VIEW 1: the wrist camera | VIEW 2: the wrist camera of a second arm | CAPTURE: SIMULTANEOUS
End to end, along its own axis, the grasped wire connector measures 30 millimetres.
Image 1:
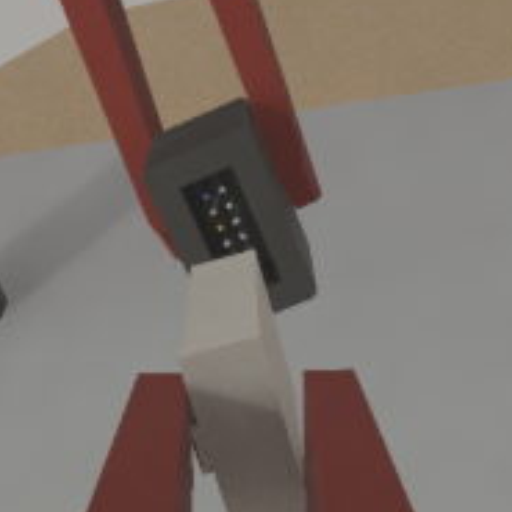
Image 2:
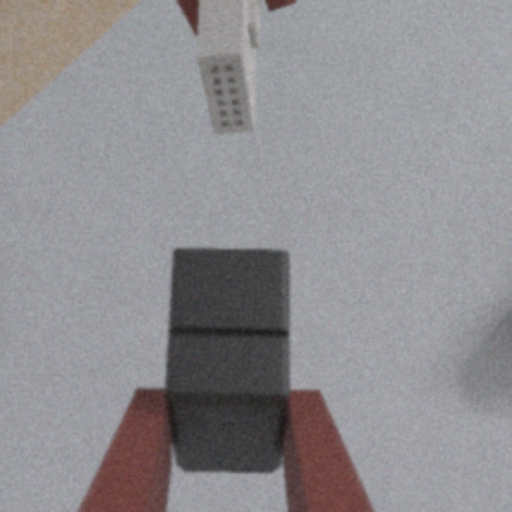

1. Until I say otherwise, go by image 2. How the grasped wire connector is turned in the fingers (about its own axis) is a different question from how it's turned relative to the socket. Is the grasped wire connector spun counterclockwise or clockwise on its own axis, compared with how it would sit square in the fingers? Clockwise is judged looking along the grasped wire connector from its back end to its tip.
counterclockwise
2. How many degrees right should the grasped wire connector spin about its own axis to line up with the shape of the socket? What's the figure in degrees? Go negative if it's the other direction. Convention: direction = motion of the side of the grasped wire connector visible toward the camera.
8
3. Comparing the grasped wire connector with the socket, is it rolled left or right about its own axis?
left
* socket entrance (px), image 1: (231, 235)
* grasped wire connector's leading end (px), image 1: (244, 329)
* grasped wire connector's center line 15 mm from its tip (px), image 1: (245, 379)
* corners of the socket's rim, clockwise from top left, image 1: (179, 188), (231, 165), (282, 280), (231, 301)
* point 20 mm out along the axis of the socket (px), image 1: (231, 279)
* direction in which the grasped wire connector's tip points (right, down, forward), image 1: [-0.01, -0.42, 0.91]
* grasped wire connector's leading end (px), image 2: (227, 97)
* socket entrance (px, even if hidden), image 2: (231, 300)
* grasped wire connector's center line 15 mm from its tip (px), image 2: (229, 33)
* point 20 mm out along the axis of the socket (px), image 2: (234, 195)
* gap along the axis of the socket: 40.8 mm
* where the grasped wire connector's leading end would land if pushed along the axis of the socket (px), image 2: (220, 299)
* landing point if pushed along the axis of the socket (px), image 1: (241, 229)
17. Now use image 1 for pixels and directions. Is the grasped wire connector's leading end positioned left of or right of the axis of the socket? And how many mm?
1.5 mm right
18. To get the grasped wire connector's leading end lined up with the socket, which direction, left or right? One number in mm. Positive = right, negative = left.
-1.5
